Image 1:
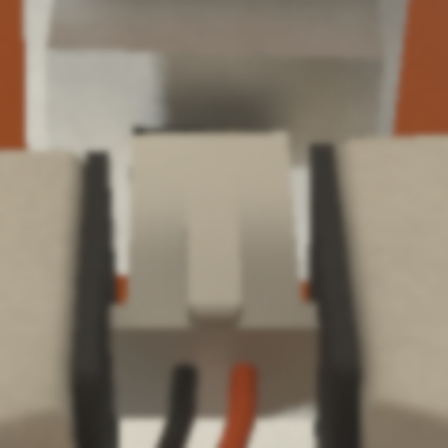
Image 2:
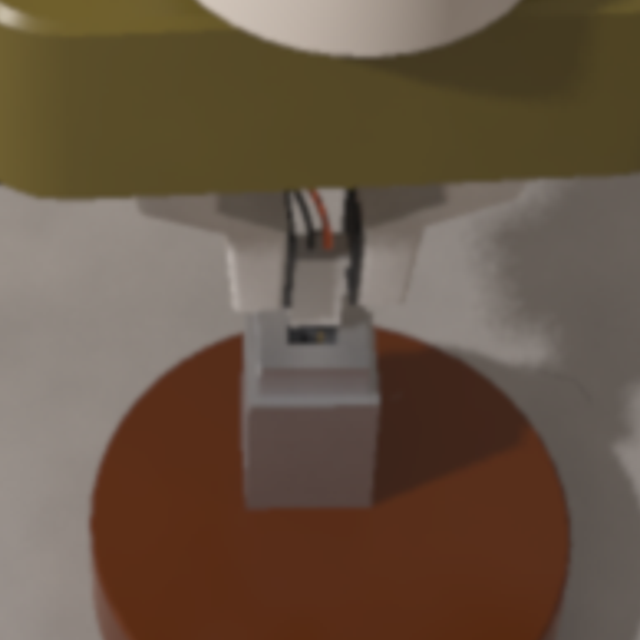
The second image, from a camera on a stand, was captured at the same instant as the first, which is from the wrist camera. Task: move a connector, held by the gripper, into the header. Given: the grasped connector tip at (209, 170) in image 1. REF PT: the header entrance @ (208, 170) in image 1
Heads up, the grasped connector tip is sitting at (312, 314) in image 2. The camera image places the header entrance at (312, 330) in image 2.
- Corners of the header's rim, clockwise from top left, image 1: (131, 126), (289, 131), (282, 212), (129, 207)
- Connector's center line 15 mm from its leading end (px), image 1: (213, 320)
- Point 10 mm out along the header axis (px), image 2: (314, 298)
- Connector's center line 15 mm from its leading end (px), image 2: (317, 262)
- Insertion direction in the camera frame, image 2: [0.02, 0.70, 0.72]
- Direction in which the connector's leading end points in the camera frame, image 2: [-0.01, 0.71, 0.70]
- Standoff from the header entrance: 0.27 cm
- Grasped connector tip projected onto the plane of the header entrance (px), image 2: (312, 322)
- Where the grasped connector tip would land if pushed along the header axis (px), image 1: (209, 146)
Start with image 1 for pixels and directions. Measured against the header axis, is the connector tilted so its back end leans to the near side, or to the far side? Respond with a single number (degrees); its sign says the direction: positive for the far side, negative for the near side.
-1
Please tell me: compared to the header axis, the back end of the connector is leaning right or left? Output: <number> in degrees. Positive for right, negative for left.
1
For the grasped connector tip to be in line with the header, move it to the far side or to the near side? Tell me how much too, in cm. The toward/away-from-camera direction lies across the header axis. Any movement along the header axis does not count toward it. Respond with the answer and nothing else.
Far side, 0.17 cm
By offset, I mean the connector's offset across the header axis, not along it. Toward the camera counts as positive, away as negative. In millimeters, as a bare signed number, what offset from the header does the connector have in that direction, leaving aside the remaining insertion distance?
1.7
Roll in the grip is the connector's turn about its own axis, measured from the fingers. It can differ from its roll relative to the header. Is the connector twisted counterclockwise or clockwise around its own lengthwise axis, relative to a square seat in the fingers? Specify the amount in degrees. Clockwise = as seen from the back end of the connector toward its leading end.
Clockwise, 1°
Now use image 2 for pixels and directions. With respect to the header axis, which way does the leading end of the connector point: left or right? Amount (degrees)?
Left, 1°
